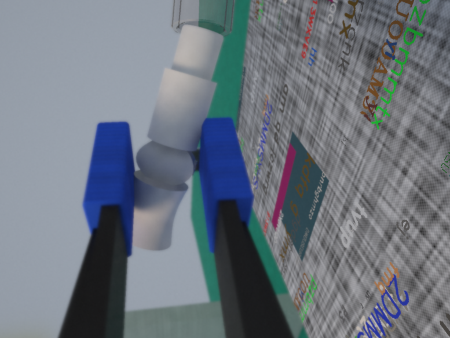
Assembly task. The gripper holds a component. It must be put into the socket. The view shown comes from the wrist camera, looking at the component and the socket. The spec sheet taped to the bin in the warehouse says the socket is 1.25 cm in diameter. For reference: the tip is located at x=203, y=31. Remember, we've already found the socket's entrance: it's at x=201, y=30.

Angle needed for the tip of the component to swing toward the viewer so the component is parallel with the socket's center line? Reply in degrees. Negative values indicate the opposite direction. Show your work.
If it were straight, the component would be seen about 74° from end-on
It's seen about 83° from end-on
Its back end leans 83 - 74 = 9° away from the viewer, so its tip points toward the viewer
=> -9

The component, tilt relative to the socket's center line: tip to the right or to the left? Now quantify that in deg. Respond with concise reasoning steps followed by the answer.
Tip at x=203, y=31
50 mm back along its center line: x=153, y=208
If it were straight, that would be at x=186, y=222
The difference has a component of 34.8 px to the left
At about 3.57 px/mm, that's 34.8 / 3.57 = 9.7 mm
Its back end leans asin(9.7 / 50) = 11° that way, so its tip points to the right
=> right, 11 deg

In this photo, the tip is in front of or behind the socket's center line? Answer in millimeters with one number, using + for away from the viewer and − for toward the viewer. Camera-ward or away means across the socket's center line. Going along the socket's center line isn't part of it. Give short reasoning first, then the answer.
Tip at x=203, y=31, socket at x=201, y=30
Gap along the axis ≈ 1.4 mm
Pushed straight in, it lands at x=204, y=25
Its miss has a component of 5.5 px toward the viewer
Scale that way ≈ 1.16 px/mm
Offset = 5.5 / 1.16 = 4.7 mm
=> -4.7

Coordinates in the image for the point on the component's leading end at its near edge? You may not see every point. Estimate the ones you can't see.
x=203, y=28

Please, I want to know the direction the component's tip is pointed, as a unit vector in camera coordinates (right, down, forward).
[0.27, -0.93, -0.26]
